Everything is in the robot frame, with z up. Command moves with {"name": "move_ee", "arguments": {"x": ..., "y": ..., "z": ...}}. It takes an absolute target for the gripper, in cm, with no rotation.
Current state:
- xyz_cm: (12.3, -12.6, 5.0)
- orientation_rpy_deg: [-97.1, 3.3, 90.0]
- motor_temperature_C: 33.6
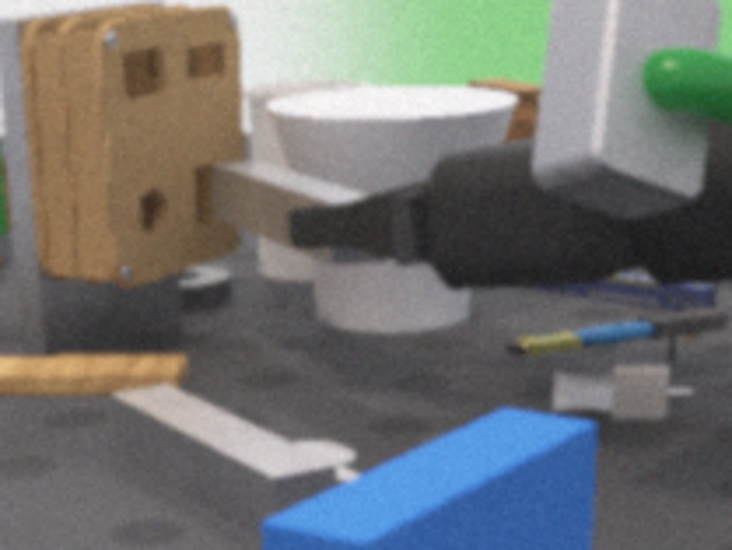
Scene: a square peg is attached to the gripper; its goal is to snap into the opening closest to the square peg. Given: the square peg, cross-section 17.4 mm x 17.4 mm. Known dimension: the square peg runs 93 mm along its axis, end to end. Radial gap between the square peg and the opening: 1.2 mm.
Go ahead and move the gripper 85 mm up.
{"name": "move_ee", "arguments": {"x": 12.3, "y": -12.6, "z": 13.5}}
